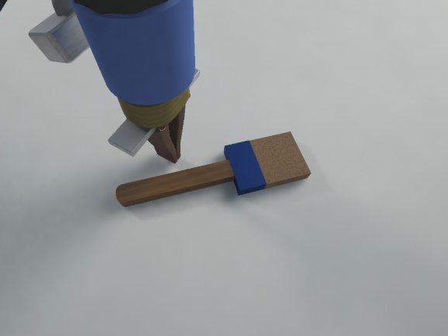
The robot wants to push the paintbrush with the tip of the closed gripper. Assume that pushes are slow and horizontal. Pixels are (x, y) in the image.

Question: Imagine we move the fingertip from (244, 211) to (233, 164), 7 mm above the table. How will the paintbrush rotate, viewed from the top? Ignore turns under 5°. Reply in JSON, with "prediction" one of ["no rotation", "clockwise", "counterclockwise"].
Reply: {"prediction": "counterclockwise"}
